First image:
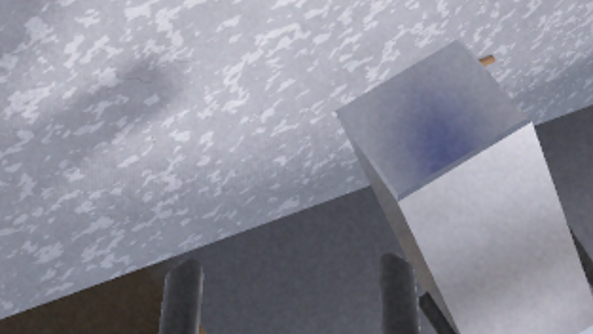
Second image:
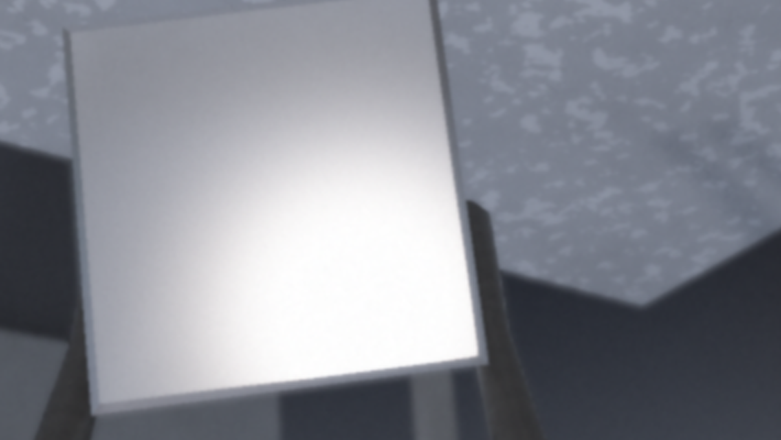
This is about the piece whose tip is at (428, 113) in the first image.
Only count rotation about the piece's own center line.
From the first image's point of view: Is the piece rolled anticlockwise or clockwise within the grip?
clockwise

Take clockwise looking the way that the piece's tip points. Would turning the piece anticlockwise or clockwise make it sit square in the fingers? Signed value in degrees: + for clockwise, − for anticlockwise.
+5

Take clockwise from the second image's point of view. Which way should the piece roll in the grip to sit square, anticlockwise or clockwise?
clockwise

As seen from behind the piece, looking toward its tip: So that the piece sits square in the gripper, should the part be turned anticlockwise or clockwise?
clockwise
